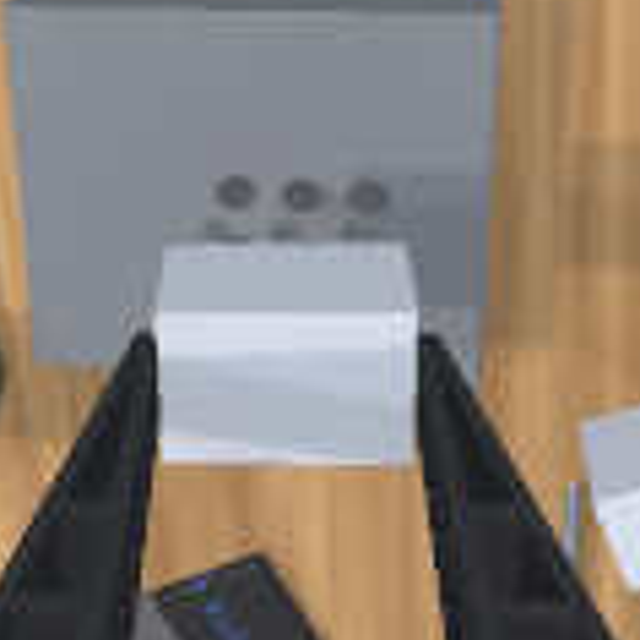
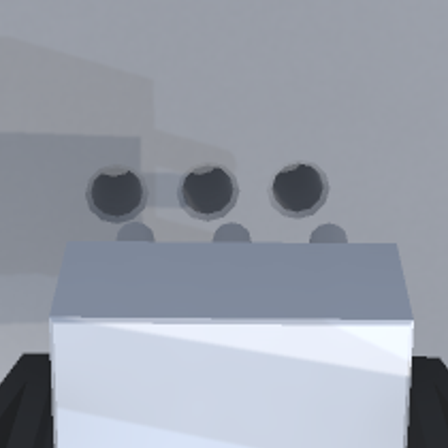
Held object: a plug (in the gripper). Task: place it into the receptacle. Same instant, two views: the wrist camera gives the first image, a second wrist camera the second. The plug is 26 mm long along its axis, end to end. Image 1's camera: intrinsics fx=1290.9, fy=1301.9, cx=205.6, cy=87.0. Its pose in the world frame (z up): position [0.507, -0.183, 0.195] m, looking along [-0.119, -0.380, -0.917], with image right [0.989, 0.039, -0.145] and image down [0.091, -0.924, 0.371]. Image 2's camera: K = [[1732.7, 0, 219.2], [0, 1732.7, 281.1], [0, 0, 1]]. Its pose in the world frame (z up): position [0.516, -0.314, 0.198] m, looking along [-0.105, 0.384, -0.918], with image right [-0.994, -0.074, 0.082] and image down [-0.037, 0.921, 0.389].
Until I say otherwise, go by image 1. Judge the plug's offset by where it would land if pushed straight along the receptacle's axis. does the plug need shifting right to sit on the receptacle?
yes

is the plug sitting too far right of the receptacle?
no

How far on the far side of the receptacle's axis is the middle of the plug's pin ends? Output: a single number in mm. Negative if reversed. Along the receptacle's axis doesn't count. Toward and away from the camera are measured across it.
0

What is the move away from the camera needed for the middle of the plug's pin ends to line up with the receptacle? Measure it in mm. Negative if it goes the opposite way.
0

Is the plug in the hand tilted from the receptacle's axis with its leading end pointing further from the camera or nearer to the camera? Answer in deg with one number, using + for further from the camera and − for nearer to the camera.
1

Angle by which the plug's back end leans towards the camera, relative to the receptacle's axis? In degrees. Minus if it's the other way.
1

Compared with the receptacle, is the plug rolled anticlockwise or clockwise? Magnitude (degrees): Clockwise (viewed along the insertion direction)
0°

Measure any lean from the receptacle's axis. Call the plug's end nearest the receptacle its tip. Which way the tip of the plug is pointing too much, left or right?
It points too much to the left.

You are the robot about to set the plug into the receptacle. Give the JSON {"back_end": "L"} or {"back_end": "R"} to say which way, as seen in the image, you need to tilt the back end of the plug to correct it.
{"back_end": "L"}
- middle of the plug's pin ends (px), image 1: [285, 263]
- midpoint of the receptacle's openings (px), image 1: [302, 228]
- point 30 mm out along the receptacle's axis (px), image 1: [280, 369]
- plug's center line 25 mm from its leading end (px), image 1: [286, 389]
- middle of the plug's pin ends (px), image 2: [231, 284]
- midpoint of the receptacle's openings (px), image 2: [208, 234]
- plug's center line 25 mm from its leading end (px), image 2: [230, 426]
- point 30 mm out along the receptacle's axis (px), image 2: [239, 383]
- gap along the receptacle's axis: 10 mm
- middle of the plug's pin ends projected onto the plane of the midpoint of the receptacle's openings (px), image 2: [221, 240]
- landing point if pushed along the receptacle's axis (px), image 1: [292, 222]

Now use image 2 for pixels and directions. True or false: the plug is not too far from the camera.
False

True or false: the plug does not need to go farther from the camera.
True
